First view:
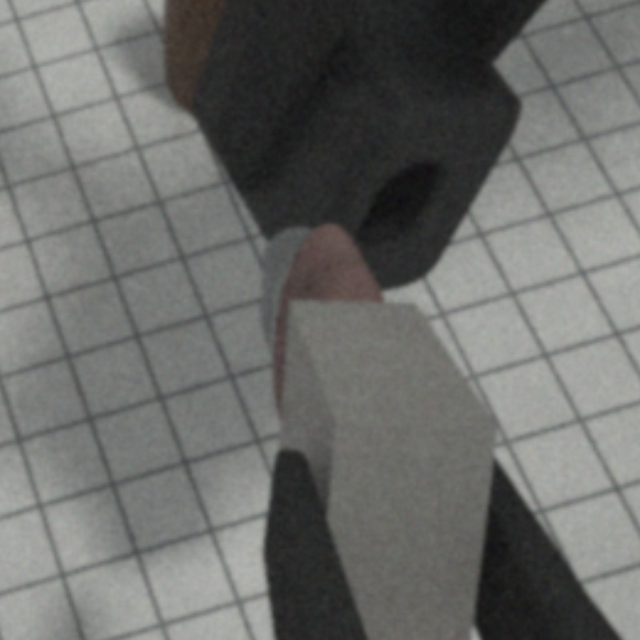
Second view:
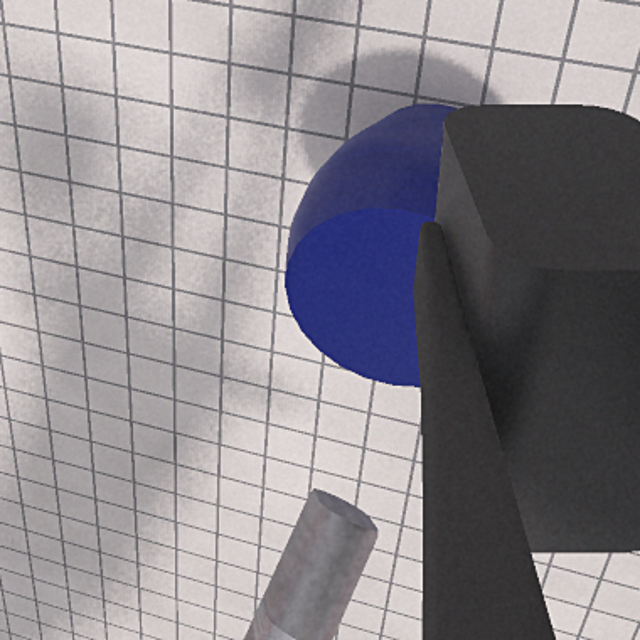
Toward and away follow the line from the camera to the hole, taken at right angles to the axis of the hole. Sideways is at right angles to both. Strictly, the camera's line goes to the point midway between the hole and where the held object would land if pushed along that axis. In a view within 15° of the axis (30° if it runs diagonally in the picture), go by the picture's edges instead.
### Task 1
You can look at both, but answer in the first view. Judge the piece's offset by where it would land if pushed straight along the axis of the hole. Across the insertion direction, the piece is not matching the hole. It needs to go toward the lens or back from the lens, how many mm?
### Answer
Back from the lens, 12 mm.
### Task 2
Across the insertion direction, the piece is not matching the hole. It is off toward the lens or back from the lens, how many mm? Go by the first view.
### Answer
Toward the lens, 12 mm.
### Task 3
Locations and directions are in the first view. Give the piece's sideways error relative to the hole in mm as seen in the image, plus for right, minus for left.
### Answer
-15 mm
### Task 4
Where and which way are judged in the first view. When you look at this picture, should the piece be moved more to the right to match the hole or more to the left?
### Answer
right
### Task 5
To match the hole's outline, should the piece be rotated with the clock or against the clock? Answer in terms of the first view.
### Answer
with
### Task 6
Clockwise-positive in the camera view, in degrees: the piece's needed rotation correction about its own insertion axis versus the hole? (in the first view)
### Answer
4.1°
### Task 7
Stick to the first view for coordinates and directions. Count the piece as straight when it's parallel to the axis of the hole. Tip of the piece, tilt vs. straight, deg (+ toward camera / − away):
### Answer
-42.1°
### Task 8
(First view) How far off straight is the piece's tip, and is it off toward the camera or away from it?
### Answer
42.1°, away from the camera
